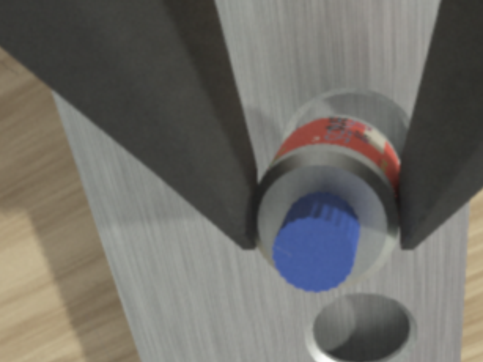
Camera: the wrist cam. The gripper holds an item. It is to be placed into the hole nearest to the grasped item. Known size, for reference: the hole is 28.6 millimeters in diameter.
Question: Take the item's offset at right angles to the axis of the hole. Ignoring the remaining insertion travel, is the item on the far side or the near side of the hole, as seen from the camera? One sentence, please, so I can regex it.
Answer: It is on the near side.
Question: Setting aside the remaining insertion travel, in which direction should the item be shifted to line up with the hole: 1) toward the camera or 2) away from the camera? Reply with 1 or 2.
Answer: 2
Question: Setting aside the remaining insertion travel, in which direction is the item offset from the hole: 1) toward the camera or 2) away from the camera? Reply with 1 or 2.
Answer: 1
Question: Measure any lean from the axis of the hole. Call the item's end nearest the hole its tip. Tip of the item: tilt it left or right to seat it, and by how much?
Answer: Left by 6°
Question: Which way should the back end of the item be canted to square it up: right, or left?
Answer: It should be canted right.
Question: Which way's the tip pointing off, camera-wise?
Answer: Away from the camera.
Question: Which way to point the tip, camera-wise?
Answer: Toward the camera.
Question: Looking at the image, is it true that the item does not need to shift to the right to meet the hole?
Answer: No
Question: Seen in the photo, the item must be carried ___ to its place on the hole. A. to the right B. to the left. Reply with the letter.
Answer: A
